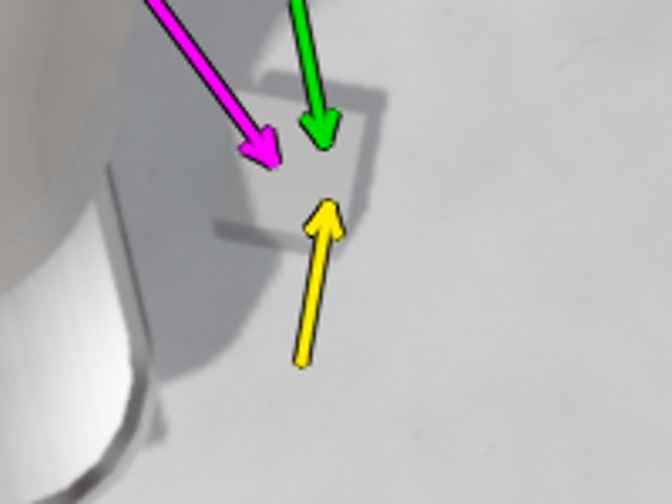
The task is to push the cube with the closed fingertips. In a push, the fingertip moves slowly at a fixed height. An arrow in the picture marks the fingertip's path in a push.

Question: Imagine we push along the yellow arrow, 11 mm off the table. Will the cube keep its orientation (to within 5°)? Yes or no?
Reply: No
